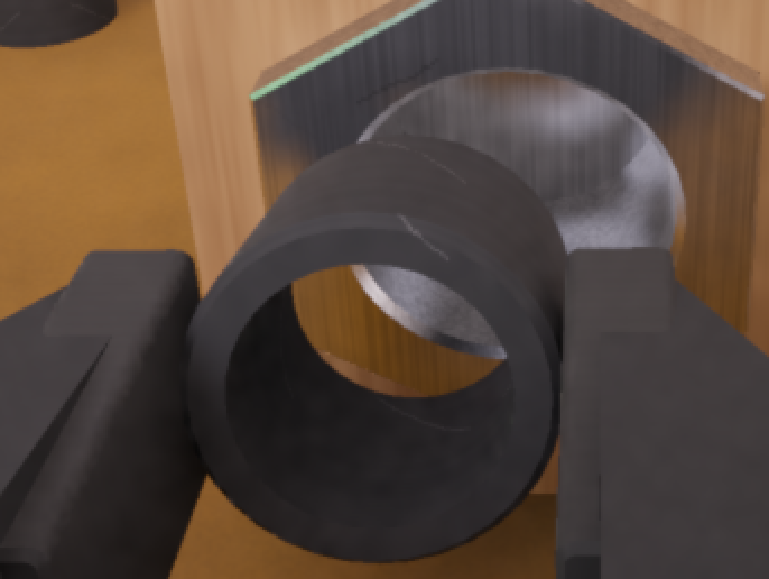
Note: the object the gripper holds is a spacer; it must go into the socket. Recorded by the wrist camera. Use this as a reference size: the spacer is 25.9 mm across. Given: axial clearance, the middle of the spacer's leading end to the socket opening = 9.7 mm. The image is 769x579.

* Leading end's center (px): (412, 288)
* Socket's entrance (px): (512, 222)
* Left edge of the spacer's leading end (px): (252, 261)
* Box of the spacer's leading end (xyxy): [251, 136, 570, 432]
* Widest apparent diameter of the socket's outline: 330 px
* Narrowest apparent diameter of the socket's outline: 274 px
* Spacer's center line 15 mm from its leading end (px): (377, 380)
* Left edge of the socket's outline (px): (347, 197)
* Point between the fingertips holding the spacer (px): (390, 342)
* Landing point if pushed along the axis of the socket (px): (427, 220)
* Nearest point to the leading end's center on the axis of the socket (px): (504, 291)
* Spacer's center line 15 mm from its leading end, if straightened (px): (382, 421)

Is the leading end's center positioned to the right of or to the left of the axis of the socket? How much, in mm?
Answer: Left, 7 mm

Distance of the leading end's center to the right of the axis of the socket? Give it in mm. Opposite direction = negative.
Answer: -7

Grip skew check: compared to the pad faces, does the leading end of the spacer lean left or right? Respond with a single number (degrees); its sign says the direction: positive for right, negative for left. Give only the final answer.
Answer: 1

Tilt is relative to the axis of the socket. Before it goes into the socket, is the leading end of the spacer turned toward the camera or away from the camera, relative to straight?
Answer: away

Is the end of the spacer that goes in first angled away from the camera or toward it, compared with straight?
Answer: away

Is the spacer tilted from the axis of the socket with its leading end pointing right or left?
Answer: Right

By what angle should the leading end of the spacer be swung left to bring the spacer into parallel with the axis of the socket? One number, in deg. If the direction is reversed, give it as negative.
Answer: 3
